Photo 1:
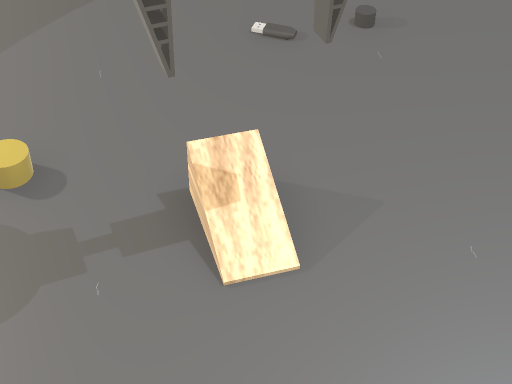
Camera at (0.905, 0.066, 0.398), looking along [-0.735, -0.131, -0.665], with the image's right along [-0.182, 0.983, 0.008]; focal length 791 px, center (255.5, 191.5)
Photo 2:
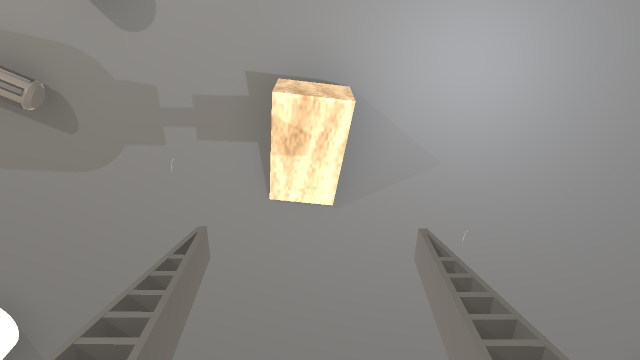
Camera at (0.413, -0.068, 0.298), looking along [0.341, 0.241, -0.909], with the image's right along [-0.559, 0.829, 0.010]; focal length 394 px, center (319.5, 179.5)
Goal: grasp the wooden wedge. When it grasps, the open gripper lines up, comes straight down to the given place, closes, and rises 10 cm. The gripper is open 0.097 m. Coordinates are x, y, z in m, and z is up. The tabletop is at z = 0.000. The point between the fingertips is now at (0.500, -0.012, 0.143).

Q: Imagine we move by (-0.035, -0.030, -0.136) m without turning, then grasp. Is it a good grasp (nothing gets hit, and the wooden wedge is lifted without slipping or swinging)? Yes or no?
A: Yes
